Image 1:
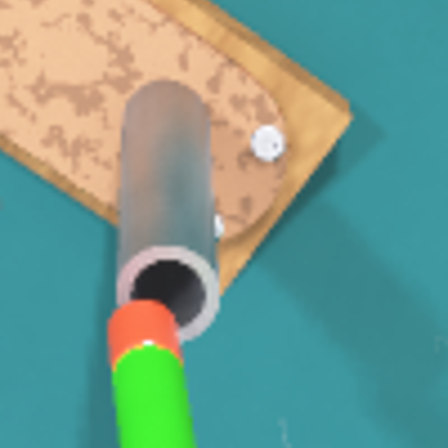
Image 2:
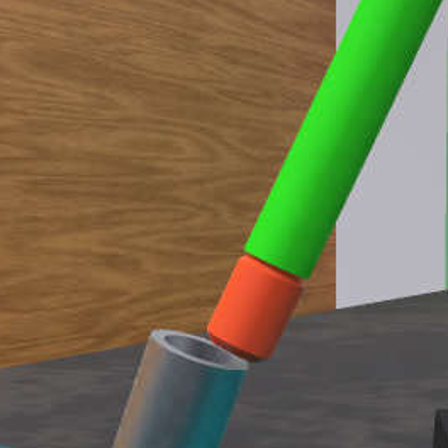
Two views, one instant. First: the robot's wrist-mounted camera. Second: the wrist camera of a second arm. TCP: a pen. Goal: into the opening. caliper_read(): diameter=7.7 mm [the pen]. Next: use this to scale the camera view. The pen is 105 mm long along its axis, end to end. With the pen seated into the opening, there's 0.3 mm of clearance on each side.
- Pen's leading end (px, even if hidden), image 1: (141, 327)
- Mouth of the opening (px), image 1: (168, 295)
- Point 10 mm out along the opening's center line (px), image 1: (168, 331)
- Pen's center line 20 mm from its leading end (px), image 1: (155, 425)
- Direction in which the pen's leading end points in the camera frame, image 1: [-0.12, -0.65, 0.75]
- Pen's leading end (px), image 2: (234, 351)
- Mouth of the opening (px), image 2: (199, 349)
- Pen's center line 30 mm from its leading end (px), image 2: (356, 95)
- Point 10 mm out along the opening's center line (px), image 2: (229, 264)
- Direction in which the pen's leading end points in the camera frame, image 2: [-0.42, 0.90, 0.16]
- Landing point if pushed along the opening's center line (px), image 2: (230, 364)
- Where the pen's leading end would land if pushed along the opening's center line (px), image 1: (141, 321)
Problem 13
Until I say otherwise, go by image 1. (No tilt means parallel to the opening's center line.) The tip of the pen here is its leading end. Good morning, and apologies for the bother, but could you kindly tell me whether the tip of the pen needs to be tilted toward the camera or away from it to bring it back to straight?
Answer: Away
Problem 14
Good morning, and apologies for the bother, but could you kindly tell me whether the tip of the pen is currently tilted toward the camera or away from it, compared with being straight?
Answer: Toward
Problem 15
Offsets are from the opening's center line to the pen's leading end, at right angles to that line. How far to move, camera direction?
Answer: 3 mm toward the camera.
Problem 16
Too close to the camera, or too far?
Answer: Too far.
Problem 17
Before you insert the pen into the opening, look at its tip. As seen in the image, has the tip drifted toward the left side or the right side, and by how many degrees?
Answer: The left side, 4 degrees
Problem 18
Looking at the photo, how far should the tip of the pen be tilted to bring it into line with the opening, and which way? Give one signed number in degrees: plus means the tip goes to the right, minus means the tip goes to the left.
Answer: 4°
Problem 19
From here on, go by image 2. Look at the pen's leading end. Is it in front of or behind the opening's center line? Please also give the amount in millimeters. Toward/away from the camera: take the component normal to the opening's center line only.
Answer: In front, 2 mm
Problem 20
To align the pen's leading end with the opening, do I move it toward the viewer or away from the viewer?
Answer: Away
